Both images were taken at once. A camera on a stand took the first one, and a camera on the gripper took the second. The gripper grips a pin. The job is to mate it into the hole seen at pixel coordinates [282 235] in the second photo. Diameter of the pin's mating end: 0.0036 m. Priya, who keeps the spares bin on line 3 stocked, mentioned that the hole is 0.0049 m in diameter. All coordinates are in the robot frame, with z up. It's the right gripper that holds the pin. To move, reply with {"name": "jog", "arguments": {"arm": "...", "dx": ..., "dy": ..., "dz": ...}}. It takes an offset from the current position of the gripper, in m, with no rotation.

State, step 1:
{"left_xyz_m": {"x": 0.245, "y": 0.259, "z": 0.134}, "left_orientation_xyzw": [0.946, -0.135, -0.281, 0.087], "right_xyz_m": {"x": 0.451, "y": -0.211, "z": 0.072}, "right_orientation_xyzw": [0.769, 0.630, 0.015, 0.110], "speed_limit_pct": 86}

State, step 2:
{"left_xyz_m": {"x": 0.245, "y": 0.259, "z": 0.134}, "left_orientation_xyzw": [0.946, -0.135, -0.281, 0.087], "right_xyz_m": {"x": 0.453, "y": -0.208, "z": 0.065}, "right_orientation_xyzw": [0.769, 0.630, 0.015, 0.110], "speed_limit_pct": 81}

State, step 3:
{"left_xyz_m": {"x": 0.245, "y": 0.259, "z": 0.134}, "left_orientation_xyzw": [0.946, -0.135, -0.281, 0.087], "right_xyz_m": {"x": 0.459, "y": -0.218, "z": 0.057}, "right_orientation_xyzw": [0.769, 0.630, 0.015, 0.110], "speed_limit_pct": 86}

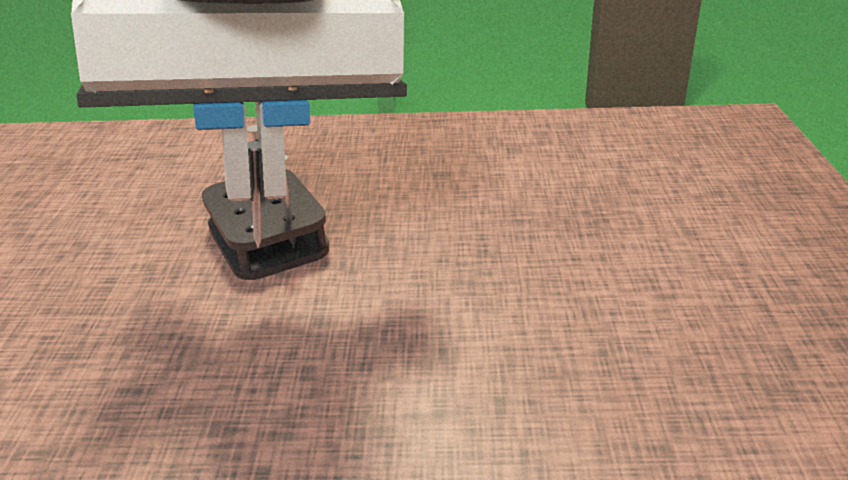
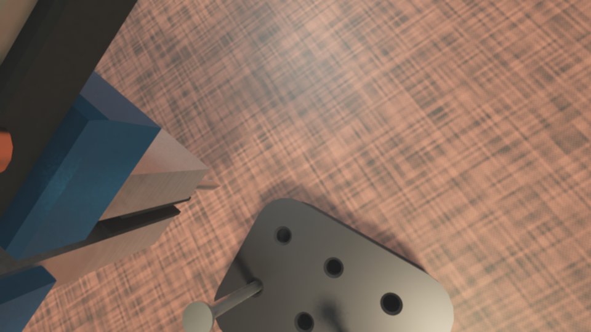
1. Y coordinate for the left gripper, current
0.259
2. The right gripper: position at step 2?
{"x": 0.453, "y": -0.208, "z": 0.065}
